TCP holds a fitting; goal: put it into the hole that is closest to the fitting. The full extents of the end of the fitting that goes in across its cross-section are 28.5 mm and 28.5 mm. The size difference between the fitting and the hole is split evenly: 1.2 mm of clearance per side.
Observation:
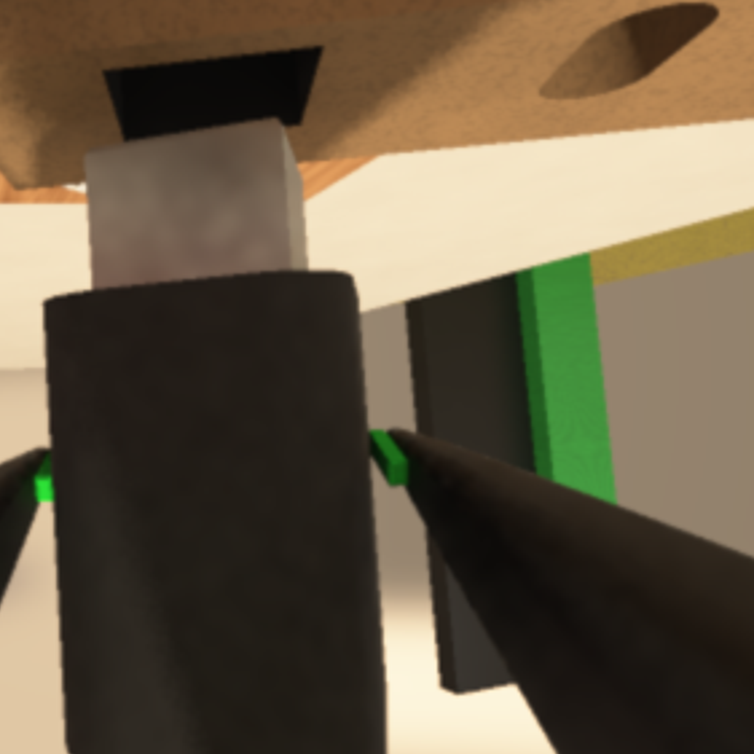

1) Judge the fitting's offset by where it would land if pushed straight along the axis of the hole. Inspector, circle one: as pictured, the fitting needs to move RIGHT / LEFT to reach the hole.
Right
